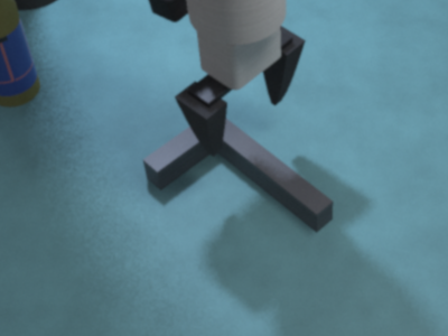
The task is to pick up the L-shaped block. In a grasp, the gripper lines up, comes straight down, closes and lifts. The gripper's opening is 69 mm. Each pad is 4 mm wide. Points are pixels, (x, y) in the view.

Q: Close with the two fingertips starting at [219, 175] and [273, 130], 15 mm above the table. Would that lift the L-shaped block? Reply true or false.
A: true
